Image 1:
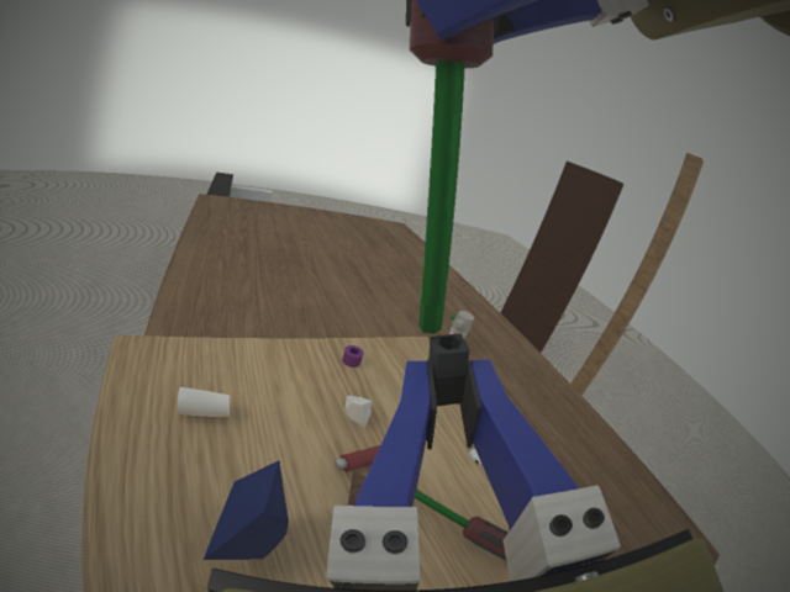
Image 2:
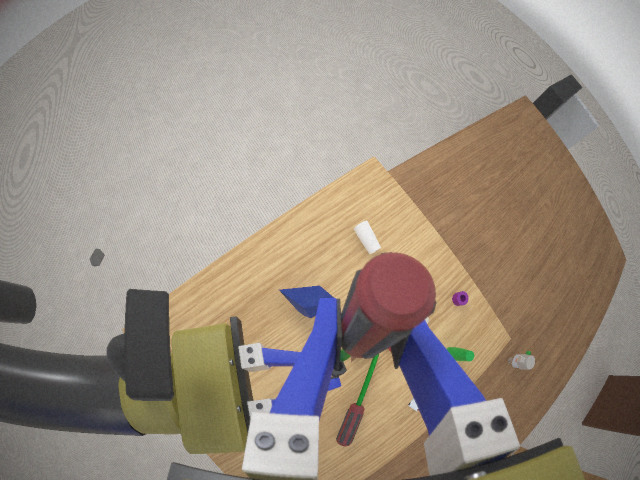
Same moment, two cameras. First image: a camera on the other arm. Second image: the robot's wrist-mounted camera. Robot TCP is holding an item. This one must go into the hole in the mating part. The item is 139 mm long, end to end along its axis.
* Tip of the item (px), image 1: (429, 328)
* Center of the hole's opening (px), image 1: (449, 342)
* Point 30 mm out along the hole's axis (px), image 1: (457, 249)
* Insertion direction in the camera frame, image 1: [0.01, 0.88, 0.48]
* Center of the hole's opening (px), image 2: (338, 366)
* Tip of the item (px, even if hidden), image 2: (343, 356)
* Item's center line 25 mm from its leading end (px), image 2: (347, 351)
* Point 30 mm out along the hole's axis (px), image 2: (341, 360)
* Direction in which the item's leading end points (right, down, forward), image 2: [-0.02, 0.50, 0.87]
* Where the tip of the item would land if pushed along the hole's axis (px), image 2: (342, 357)
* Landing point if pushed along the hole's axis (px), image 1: (429, 333)
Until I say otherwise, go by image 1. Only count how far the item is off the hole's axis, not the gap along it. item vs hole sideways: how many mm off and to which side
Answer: 6.4 mm, left
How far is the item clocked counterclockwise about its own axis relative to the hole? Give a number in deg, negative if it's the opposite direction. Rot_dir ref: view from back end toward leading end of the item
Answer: -23
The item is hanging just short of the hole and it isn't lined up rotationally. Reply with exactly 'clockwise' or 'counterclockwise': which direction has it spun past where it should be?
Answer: clockwise
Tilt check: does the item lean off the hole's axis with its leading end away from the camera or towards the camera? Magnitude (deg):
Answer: Towards, 1 degree
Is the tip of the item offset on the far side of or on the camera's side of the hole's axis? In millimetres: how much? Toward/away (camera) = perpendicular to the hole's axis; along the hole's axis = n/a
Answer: Far side, 4.0 mm
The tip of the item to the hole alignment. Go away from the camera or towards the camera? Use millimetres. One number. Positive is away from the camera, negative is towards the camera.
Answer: -4.0
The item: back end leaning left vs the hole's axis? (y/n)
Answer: No
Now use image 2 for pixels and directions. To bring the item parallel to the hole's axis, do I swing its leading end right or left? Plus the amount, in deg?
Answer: Right, 1 degree
